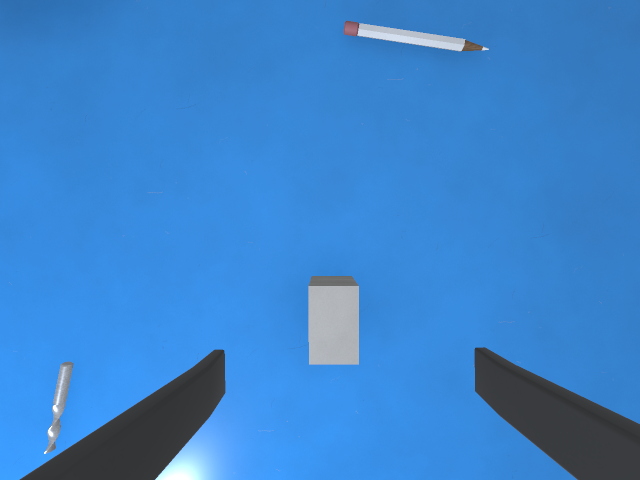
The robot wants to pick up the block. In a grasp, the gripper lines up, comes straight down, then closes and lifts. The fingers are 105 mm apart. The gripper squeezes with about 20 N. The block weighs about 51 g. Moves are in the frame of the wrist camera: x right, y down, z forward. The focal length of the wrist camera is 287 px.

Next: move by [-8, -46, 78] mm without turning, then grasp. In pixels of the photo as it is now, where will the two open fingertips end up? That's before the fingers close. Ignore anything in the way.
[251, 254] and [402, 252]

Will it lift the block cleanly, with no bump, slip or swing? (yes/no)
no
